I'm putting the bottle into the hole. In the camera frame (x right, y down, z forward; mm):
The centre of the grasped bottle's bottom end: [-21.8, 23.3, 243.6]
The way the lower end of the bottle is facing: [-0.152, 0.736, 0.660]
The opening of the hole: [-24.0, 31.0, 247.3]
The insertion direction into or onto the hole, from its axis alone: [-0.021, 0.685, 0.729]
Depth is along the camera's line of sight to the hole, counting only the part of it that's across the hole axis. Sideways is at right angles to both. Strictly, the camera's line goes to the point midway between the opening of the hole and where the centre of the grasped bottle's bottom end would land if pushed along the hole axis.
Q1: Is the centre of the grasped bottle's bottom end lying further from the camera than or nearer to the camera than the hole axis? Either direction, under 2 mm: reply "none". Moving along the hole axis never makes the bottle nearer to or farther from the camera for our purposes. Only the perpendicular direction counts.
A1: Further
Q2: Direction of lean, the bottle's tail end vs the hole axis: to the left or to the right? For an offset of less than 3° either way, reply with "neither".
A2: Right
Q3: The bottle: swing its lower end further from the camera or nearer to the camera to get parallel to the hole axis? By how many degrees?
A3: Further, 3.9°
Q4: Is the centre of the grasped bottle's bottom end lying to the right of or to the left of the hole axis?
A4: Right
